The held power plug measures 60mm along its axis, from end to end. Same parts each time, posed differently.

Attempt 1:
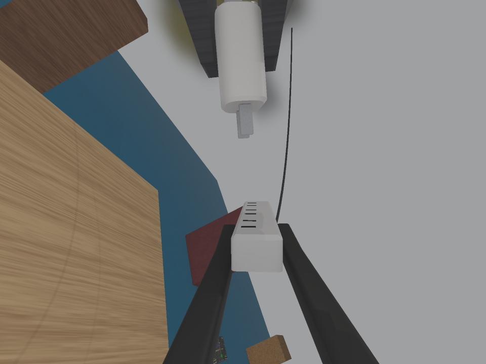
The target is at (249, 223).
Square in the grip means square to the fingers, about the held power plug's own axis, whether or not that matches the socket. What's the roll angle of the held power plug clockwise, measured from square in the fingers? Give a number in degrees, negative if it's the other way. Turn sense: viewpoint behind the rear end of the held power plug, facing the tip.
-12

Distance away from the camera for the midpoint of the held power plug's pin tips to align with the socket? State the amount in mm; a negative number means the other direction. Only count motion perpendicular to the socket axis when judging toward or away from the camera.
0
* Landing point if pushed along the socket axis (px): (246, 223)
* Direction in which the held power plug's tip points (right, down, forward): [0.08, 0.99, 0.08]

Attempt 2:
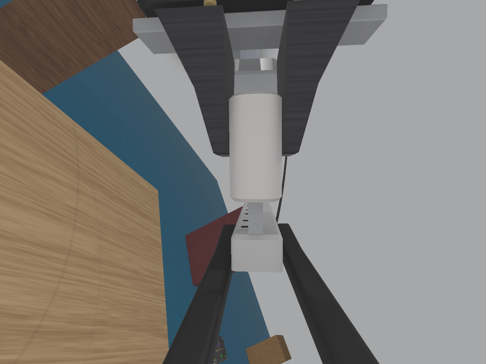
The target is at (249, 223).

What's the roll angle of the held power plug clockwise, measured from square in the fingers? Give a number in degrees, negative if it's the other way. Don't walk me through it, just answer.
0

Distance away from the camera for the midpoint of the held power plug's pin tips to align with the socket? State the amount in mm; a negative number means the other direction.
16
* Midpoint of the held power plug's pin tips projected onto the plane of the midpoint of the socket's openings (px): (255, 232)
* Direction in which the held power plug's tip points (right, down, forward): [0.01, 1.00, 0.07]

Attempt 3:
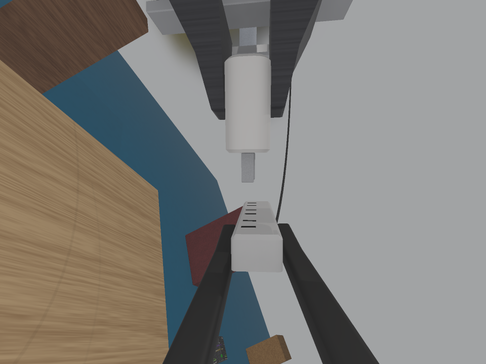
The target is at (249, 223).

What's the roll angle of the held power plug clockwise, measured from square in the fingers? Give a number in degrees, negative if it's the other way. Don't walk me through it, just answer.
0

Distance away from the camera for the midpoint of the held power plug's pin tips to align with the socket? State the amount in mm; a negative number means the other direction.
-2
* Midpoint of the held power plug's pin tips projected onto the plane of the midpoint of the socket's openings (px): (248, 222)
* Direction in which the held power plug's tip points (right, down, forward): [0.00, 0.99, 0.13]

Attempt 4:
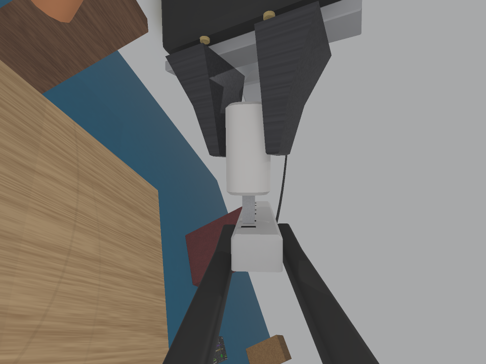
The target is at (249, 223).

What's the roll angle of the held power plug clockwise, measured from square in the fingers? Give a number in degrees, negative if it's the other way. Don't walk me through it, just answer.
-25

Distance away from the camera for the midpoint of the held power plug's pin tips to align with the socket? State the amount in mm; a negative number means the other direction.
0
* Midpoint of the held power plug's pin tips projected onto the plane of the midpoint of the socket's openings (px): (249, 223)
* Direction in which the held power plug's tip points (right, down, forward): [0.01, 1.00, 0.07]

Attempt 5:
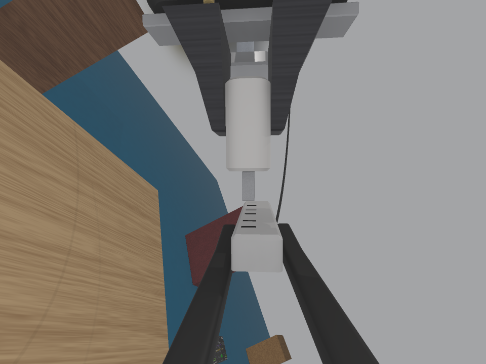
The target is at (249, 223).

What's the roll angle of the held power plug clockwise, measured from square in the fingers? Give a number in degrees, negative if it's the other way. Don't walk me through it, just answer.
0

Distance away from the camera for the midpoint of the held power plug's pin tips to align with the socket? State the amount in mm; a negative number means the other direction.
0
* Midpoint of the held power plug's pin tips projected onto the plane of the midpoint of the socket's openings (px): (249, 223)
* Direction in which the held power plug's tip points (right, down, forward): [0.01, 1.00, 0.07]

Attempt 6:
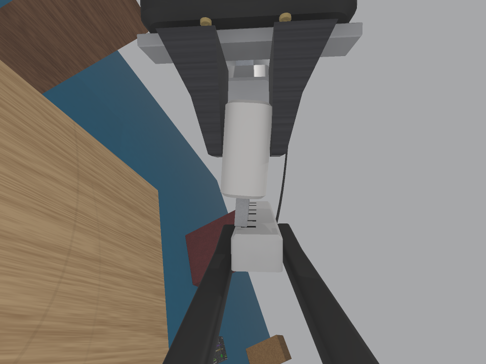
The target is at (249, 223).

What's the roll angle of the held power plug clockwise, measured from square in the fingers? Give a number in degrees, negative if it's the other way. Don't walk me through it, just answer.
0

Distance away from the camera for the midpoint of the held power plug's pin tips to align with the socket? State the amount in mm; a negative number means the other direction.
3
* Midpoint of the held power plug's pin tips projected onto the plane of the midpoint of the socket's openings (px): (241, 225)
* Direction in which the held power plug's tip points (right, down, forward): [-0.07, 0.99, 0.11]

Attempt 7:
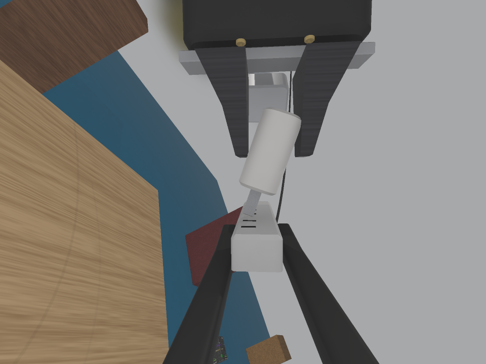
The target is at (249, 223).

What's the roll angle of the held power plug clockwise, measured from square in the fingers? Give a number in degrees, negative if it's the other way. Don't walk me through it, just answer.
0

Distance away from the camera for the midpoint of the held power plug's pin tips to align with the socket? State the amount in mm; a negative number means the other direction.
-12
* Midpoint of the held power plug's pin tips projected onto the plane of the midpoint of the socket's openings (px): (248, 218)
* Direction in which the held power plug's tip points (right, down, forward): [-0.32, 0.94, 0.09]

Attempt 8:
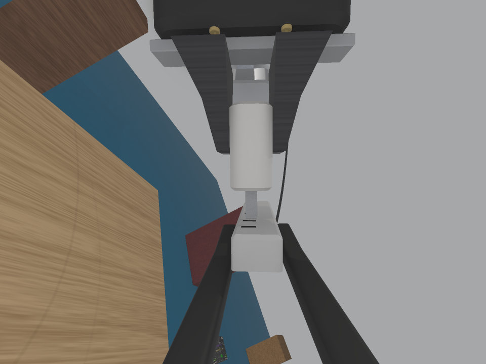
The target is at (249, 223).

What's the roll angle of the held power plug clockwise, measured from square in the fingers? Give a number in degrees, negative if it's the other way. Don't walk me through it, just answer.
0

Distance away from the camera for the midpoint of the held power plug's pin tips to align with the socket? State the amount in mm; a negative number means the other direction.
-5
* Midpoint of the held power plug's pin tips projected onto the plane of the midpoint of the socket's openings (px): (251, 221)
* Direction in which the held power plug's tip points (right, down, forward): [0.01, 1.00, 0.07]
